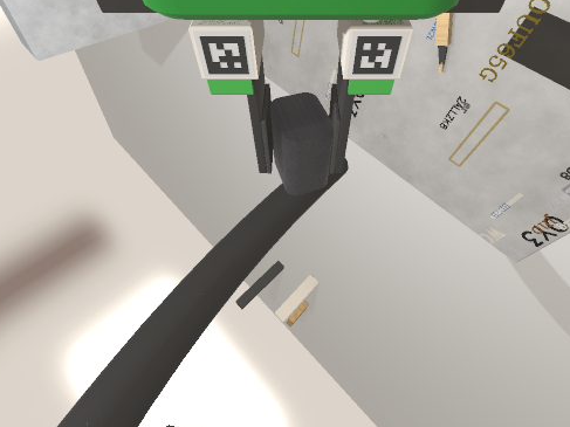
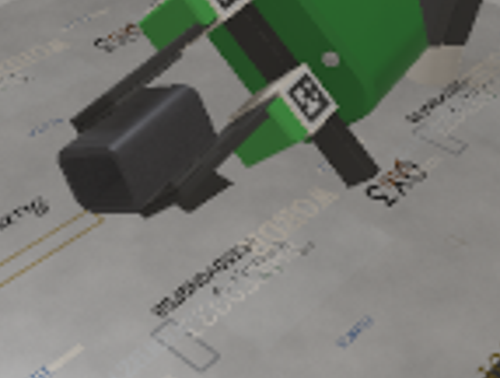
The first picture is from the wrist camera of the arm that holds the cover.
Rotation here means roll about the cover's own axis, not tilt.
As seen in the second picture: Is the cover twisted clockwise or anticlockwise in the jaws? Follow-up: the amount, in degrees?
19.4 degrees clockwise
